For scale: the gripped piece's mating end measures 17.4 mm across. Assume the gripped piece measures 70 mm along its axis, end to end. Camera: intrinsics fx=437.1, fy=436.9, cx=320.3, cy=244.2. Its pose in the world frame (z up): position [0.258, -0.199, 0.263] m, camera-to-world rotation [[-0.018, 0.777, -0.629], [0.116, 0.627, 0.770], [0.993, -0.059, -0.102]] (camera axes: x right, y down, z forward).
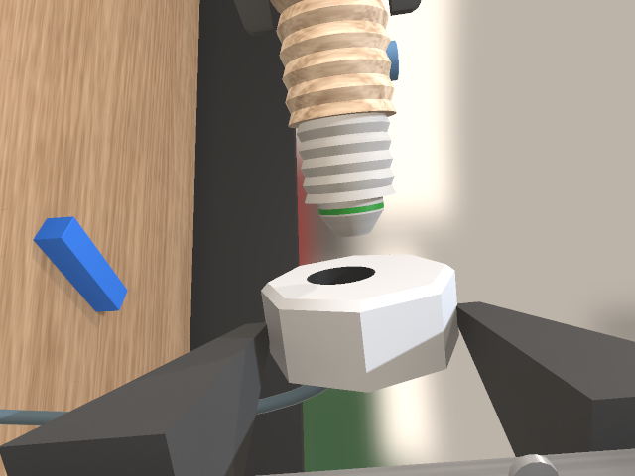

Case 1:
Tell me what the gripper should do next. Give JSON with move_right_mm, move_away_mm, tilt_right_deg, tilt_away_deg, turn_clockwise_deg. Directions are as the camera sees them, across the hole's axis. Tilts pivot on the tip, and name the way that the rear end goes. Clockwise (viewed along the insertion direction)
{"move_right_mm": -4.7, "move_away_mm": 0.1, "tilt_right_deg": 0, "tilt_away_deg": 0, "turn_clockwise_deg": 0}
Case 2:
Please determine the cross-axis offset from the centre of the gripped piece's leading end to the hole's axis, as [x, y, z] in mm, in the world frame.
[0.2, 0.1, -4.7]
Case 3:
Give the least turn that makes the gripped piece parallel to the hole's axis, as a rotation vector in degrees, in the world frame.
[0, 0, 0]
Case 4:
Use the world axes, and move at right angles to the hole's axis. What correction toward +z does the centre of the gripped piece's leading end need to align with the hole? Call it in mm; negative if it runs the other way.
-5
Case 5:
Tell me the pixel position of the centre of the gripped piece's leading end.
[353, 233]
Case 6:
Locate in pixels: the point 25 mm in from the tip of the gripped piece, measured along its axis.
[343, 139]
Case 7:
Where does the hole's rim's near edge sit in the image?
[341, 283]
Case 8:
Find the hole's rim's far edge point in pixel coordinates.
[340, 267]
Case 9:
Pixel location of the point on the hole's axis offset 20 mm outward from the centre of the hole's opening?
[332, 202]
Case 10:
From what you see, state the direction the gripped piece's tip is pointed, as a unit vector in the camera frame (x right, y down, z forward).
[0.11, 0.98, 0.17]
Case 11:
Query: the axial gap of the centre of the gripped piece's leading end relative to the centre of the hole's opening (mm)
11
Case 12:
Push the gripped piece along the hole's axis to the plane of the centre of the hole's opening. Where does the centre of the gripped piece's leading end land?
[357, 273]
